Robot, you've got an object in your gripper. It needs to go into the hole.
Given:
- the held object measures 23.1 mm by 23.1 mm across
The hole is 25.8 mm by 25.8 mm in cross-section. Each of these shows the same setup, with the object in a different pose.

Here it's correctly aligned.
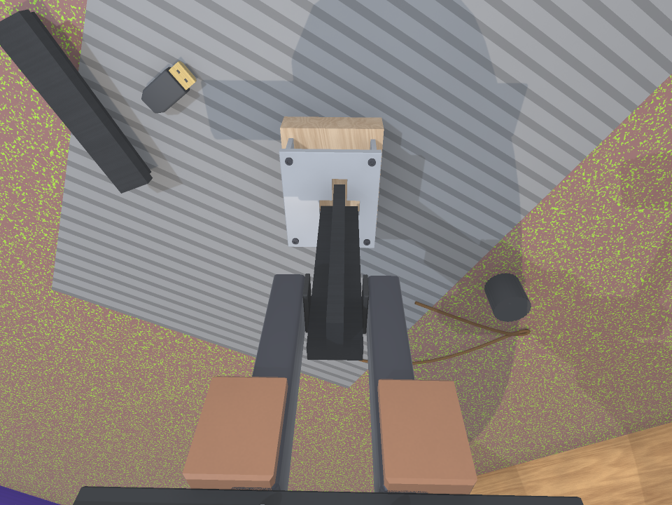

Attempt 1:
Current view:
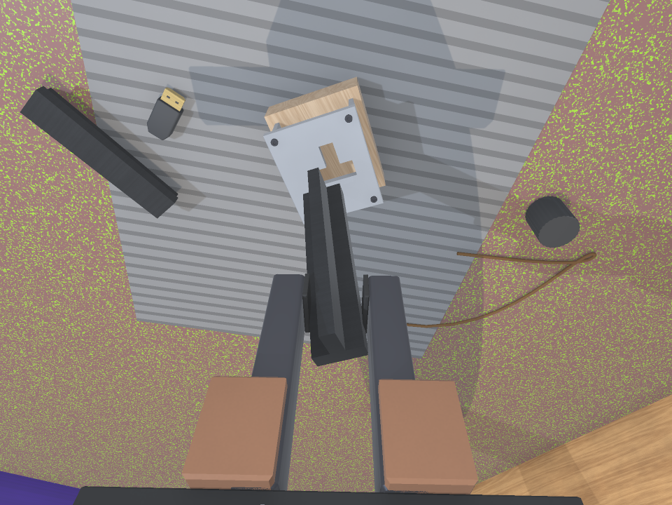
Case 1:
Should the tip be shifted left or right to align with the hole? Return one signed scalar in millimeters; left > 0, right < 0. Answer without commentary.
-6.6
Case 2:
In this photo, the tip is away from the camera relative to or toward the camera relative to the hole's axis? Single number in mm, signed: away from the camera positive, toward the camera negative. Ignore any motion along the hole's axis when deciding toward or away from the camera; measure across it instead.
1.5
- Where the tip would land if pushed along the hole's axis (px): (321, 164)
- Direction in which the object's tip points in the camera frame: [-0.09, -0.74, 0.67]
